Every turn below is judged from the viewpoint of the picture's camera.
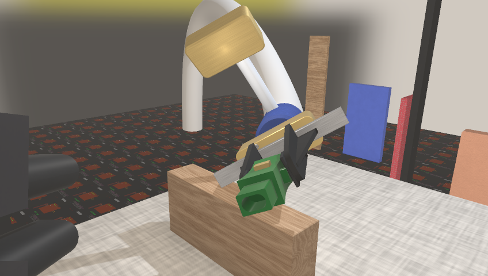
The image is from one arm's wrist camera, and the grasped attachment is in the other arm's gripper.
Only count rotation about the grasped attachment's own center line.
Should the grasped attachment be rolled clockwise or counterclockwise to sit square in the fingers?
counterclockwise

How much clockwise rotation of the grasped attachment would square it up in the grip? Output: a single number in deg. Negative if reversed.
-9.4
